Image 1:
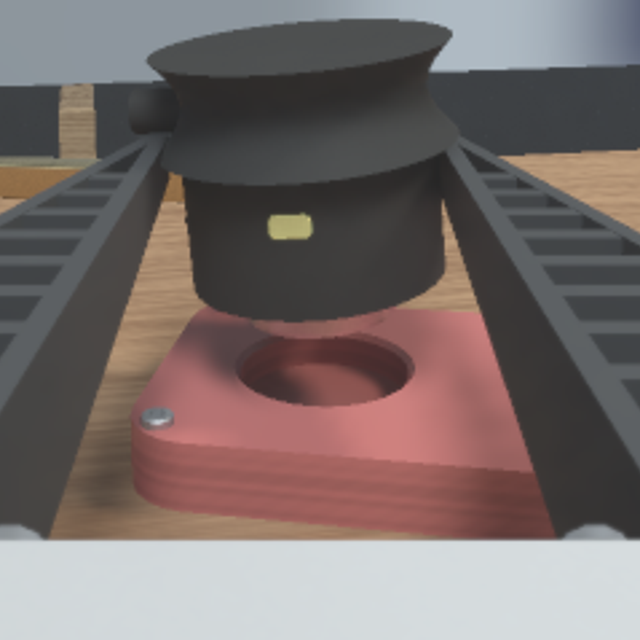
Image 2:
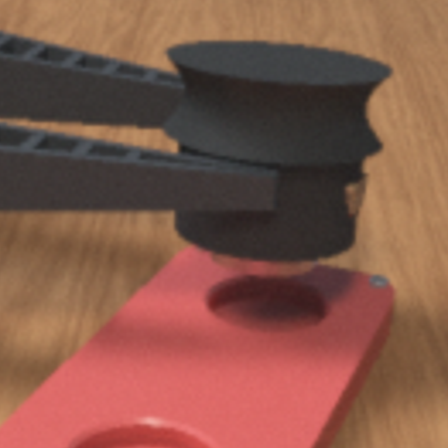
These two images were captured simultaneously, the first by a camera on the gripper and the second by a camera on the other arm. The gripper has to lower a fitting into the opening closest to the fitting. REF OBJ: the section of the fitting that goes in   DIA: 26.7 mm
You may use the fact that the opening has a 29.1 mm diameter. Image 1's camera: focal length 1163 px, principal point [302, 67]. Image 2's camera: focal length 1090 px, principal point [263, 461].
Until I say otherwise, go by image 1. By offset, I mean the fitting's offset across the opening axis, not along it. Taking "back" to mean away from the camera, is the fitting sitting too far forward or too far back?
too far forward
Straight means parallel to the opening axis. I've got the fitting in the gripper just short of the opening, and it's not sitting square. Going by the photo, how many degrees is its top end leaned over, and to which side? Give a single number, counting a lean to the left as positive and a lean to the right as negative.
5°
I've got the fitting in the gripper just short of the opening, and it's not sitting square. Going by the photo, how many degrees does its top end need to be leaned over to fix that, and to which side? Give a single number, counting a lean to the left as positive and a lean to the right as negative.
-5°
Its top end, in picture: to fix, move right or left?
right
